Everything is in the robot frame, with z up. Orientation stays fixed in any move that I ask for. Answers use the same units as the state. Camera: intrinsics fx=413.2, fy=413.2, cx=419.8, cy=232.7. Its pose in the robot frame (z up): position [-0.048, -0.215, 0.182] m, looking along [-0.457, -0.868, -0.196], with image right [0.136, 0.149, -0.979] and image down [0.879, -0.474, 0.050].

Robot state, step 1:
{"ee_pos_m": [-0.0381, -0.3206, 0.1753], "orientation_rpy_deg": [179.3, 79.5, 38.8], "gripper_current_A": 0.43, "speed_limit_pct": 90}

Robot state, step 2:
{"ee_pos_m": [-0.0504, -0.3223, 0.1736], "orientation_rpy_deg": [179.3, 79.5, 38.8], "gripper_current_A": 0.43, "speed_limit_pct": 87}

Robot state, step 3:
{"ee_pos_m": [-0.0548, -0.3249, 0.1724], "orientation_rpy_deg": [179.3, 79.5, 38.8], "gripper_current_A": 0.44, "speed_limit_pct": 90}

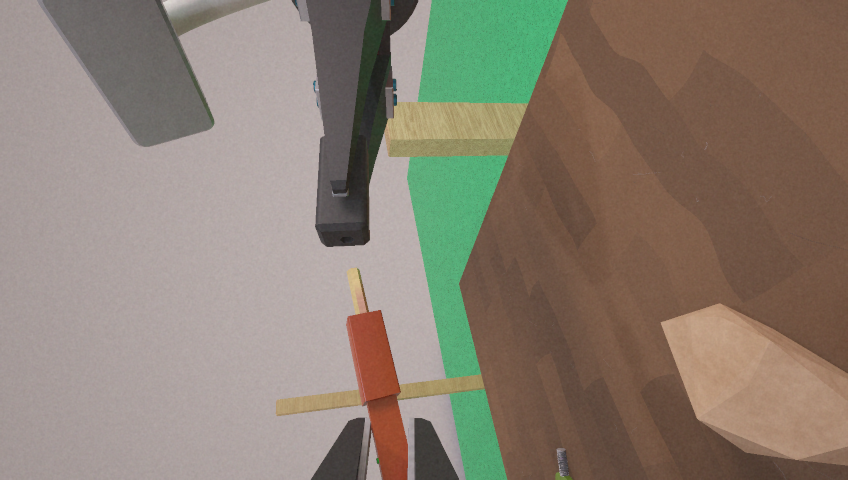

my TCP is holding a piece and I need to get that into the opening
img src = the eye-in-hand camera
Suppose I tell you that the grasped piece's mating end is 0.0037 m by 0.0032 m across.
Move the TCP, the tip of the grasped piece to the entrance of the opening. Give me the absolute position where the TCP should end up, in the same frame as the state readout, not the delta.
[-0.0640, -0.3238, 0.1735]
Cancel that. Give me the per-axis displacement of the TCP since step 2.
[-0.0044, -0.0026, -0.0012]
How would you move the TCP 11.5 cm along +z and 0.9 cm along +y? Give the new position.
[-0.0548, -0.3159, 0.2874]
